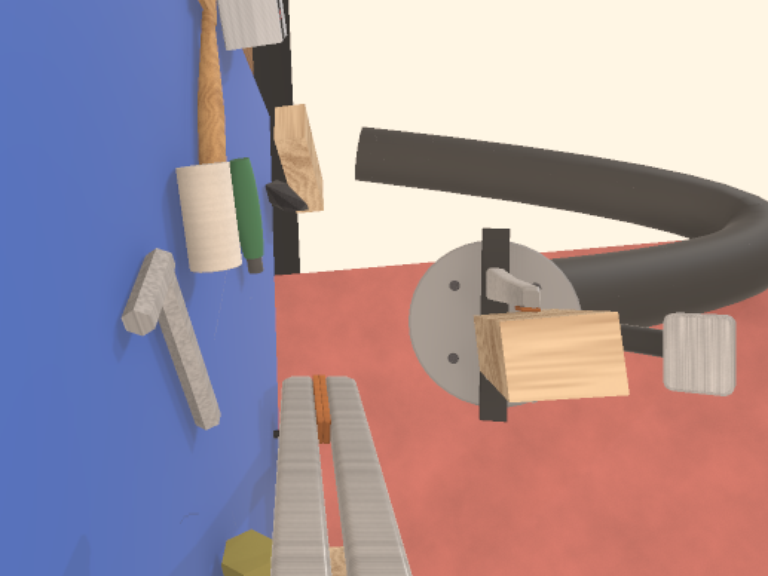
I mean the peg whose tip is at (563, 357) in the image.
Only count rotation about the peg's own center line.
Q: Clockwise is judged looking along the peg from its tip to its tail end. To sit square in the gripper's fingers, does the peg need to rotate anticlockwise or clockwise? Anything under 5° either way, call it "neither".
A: clockwise

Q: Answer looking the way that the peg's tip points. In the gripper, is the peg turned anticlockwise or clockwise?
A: clockwise

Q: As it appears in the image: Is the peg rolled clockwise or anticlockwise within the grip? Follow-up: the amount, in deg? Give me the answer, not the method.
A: anticlockwise, 7.4°

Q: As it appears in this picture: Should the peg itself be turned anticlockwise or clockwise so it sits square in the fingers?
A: clockwise
